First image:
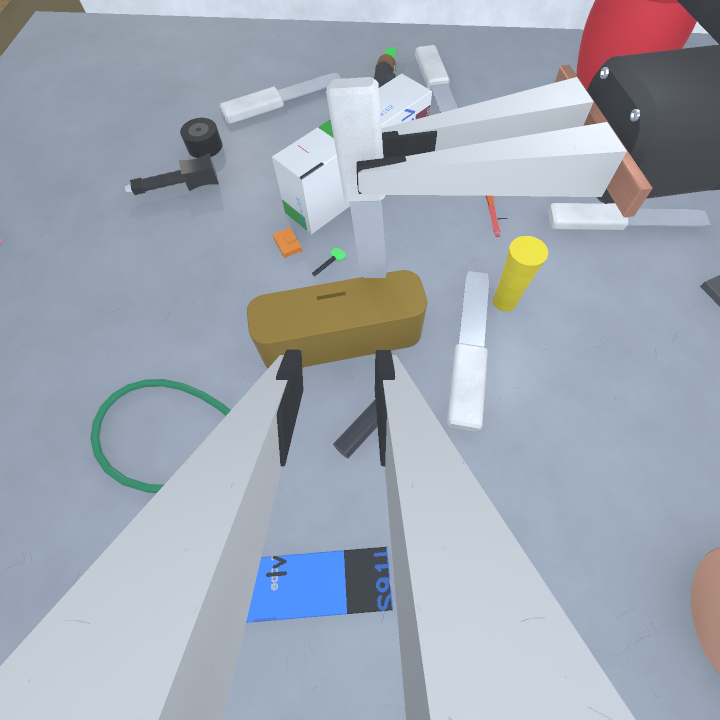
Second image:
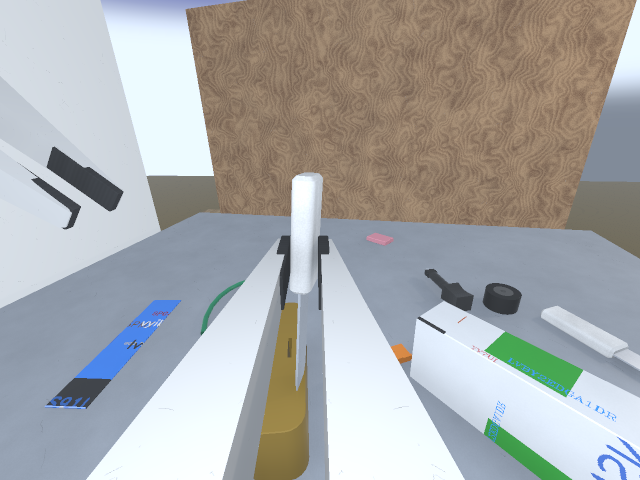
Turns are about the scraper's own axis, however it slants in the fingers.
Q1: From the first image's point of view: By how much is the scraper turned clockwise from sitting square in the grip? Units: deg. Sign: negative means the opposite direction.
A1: +13.0
